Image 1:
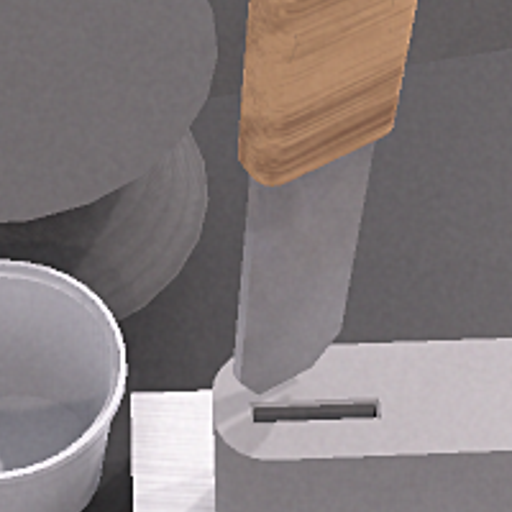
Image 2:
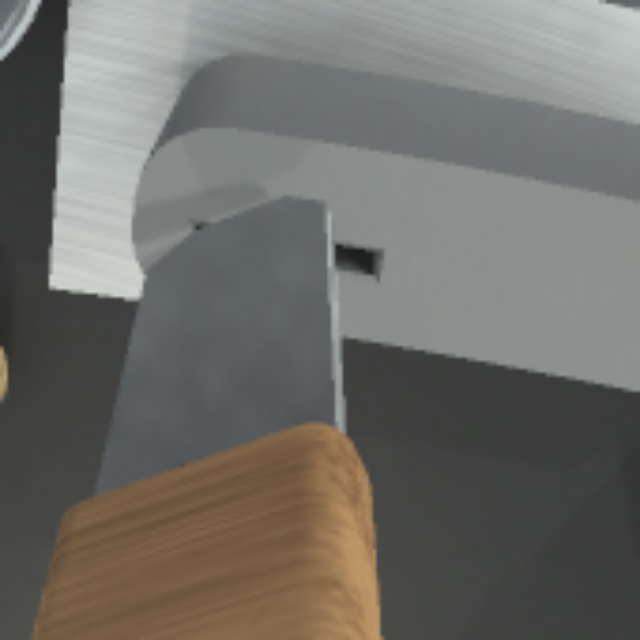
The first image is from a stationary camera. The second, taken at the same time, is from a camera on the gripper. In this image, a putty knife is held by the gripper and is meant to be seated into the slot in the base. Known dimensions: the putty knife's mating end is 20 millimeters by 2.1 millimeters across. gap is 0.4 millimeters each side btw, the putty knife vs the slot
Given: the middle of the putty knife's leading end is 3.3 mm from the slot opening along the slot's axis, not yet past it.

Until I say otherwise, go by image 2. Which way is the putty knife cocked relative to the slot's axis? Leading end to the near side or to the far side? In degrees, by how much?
near side, 1°

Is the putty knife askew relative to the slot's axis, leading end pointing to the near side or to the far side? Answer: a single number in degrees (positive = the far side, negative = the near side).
-1

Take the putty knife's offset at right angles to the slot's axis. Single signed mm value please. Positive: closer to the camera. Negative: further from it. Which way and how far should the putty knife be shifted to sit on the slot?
-4.1

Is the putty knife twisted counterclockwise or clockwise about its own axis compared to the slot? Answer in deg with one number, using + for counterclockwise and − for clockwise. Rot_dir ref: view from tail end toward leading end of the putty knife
30

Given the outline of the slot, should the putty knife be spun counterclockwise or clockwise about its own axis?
clockwise

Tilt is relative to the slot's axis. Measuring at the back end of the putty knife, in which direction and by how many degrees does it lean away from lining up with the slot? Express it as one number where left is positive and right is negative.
-3°

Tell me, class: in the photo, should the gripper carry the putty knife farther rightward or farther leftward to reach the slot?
It should carry it farther rightward.

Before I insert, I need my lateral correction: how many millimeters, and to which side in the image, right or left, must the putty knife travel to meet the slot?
5.3 mm, right
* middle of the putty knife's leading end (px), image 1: (283, 379)
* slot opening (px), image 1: (314, 410)
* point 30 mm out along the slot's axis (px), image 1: (321, 303)
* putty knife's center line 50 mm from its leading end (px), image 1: (310, 184)
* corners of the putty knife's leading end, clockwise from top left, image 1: (255, 390), (308, 363), (311, 367), (258, 395)
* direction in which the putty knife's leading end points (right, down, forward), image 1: [-0.08, 0.46, 0.88]
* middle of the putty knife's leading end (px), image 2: (241, 217)
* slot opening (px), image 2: (283, 250)
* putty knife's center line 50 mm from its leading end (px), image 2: (219, 446)
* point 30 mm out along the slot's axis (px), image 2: (264, 365)
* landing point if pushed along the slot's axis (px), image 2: (243, 207)
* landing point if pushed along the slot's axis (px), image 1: (283, 390)

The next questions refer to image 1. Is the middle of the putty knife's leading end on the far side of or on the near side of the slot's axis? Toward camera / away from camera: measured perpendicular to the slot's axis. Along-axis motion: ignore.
far side
